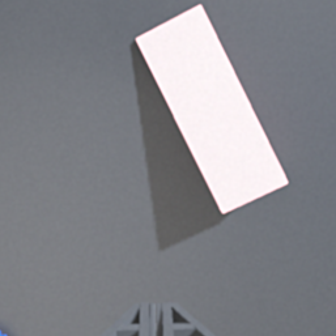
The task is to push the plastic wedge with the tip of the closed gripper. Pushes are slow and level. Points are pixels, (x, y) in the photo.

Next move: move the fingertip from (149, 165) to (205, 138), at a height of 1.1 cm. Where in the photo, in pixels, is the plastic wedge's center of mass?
(221, 129)

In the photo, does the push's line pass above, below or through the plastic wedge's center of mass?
Through it

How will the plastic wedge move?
It slides along with almost no turn.
